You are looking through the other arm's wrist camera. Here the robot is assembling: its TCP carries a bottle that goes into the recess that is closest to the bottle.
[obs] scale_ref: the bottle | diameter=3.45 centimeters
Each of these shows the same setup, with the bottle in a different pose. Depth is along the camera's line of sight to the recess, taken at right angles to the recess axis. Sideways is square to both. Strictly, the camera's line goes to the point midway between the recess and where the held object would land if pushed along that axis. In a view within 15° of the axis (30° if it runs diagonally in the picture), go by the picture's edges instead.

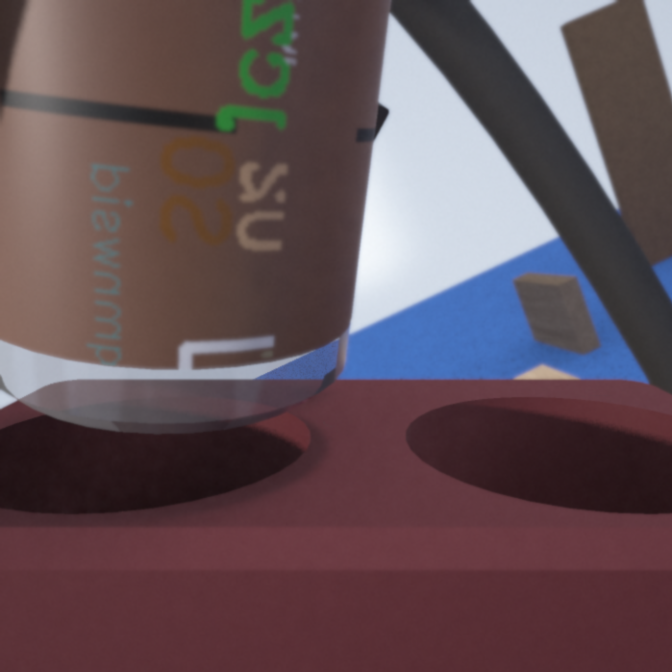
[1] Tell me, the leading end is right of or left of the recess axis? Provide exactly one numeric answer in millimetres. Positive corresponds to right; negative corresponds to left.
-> 3.4

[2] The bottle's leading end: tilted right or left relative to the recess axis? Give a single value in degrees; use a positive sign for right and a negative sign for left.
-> -3.2

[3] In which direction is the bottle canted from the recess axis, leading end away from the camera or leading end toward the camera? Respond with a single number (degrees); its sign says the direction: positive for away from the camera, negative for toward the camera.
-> 11.8

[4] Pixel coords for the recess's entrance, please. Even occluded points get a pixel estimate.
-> (143, 440)

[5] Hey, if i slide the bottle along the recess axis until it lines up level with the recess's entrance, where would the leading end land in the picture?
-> (178, 450)

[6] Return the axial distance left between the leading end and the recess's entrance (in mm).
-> 9.6

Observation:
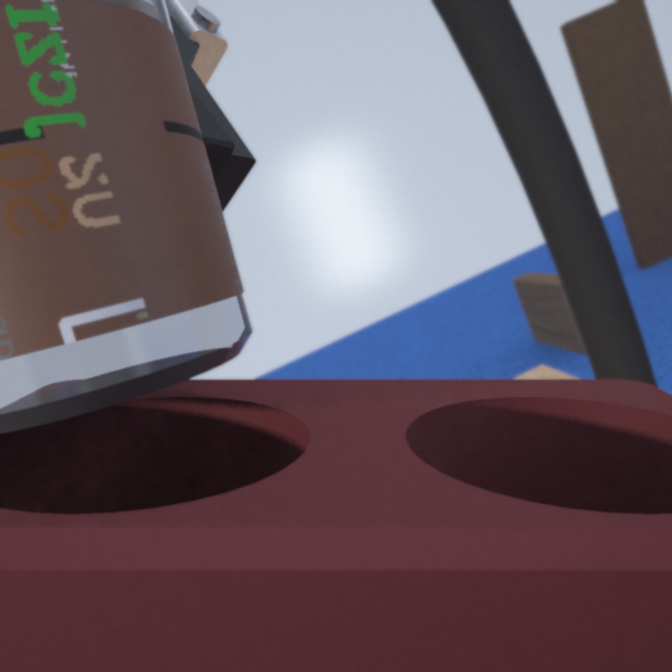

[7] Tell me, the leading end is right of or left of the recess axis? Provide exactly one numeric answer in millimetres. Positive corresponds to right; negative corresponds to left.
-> -3.3

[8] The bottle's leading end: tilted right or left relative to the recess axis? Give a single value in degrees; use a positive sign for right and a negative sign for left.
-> 12.5

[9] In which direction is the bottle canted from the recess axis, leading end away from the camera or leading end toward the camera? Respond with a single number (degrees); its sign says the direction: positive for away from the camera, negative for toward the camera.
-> -6.1

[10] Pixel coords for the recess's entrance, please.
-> (143, 440)

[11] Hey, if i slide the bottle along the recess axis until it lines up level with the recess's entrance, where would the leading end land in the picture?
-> (111, 430)

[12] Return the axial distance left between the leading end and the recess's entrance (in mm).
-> 5.2

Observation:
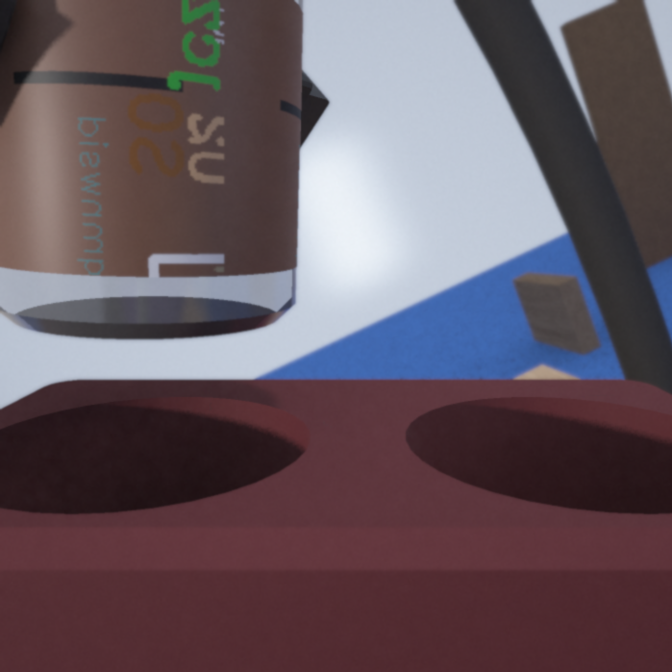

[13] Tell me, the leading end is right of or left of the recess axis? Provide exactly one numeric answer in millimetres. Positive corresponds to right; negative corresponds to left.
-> 1.9

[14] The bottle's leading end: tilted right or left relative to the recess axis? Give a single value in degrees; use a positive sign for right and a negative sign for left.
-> -1.7

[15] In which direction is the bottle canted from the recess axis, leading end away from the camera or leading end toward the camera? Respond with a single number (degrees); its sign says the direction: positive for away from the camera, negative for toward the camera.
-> 2.5

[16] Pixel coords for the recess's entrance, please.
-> (143, 440)

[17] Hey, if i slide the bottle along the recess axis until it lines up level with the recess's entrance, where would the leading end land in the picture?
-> (158, 412)

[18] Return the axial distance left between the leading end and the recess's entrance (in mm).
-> 12.3

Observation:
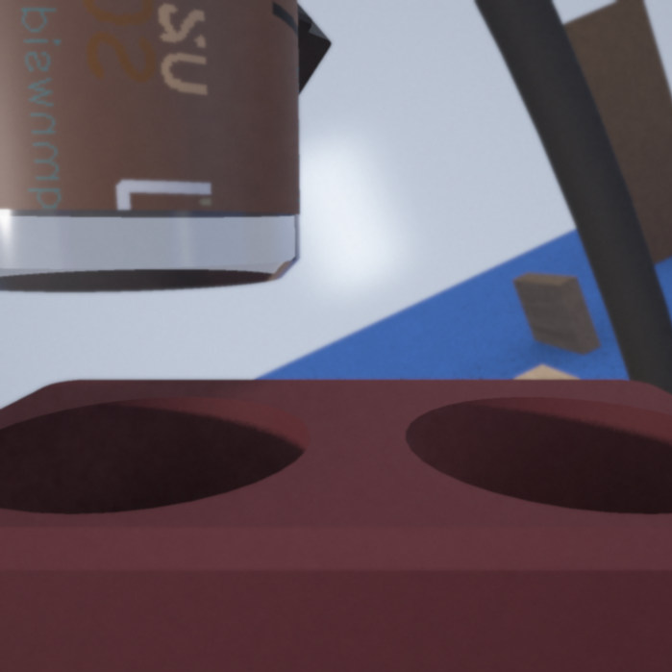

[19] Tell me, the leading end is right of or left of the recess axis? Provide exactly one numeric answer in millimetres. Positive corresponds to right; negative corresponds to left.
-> 0.0

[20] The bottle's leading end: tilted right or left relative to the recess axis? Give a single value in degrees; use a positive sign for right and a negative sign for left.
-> 0.0

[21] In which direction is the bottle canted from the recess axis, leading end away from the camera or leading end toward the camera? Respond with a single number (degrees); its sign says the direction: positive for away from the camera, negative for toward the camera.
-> 0.0

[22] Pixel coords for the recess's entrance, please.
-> (143, 440)

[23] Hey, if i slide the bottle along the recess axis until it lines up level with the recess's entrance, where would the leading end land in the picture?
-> (143, 440)

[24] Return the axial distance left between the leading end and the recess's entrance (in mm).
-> 17.5

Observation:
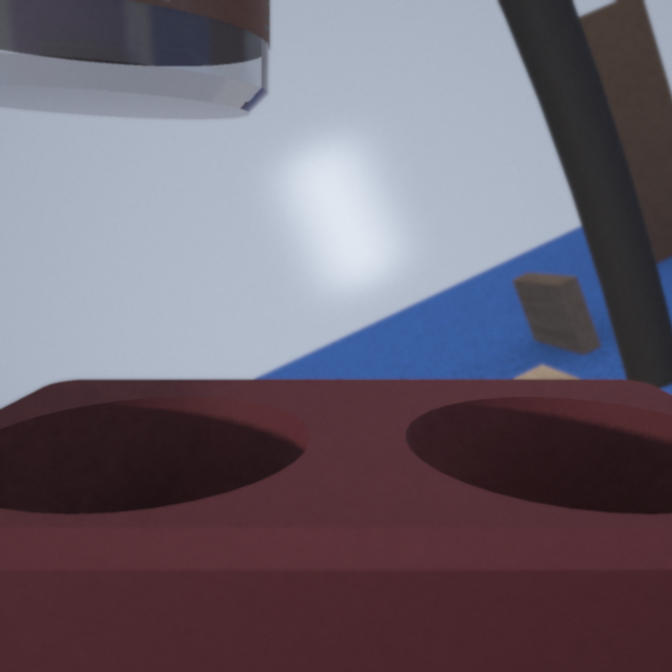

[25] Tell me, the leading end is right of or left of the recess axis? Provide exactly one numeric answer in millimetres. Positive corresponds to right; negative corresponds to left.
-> -2.3

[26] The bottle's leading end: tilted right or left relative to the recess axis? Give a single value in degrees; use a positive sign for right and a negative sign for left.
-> -0.4

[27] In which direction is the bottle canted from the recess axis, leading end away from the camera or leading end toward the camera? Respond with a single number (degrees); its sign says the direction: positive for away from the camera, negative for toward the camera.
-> 5.2

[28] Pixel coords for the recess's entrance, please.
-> (143, 440)

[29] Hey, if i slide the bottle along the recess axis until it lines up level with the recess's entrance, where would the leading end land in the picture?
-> (121, 433)

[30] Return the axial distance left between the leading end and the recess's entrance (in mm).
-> 34.8

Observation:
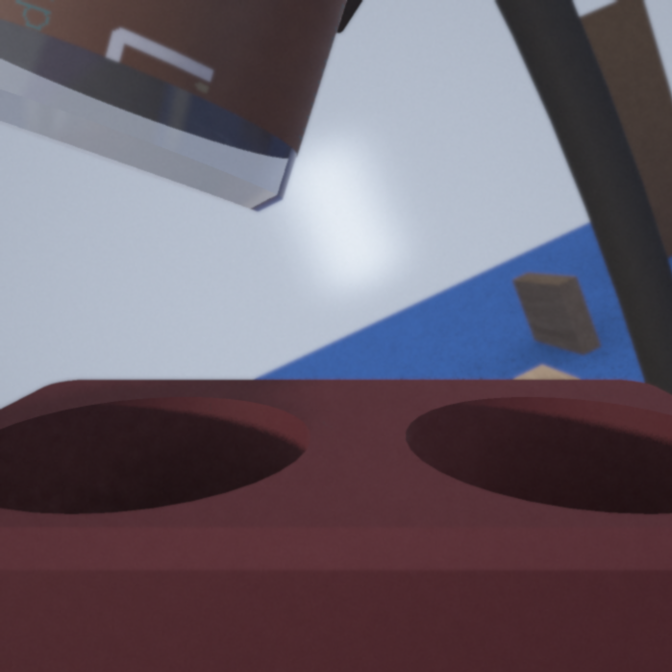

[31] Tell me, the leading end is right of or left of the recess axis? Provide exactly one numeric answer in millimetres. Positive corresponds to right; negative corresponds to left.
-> -2.0

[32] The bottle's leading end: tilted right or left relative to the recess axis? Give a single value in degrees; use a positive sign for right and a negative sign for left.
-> -18.2

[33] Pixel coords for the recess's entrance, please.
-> (143, 440)

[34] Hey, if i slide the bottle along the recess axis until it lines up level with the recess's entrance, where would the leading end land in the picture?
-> (124, 448)

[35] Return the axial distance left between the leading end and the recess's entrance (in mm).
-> 29.0

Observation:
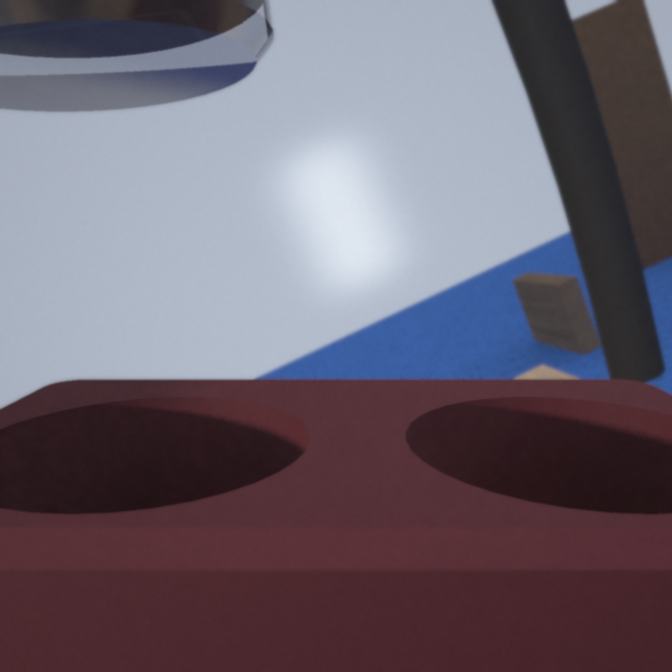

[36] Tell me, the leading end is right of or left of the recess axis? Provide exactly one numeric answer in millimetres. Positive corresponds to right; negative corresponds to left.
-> -2.3

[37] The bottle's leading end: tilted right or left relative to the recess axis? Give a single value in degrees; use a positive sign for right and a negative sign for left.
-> 6.6

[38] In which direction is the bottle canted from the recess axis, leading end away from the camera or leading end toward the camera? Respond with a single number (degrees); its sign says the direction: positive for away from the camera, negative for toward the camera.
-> -2.4

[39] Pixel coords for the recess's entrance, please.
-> (143, 440)

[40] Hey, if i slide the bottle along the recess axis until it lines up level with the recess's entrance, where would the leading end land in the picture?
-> (120, 447)

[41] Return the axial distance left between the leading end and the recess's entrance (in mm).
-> 36.6

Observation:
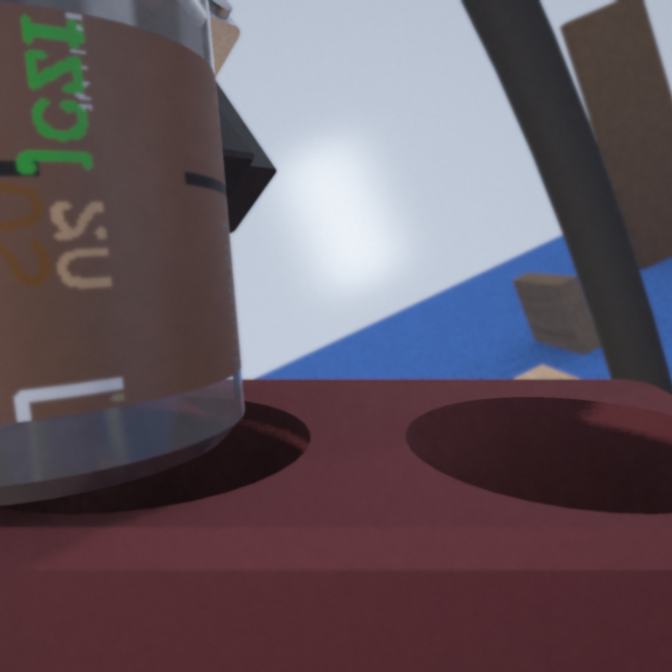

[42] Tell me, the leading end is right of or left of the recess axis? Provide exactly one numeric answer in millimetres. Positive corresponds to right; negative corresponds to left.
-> -7.3

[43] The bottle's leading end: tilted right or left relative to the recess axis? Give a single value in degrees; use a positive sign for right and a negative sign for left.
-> 2.3

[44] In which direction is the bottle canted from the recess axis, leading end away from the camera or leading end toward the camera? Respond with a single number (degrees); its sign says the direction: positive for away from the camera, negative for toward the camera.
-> -4.7

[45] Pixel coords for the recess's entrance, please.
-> (143, 440)

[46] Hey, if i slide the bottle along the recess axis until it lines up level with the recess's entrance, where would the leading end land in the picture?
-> (67, 464)

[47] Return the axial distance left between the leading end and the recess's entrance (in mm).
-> 1.5
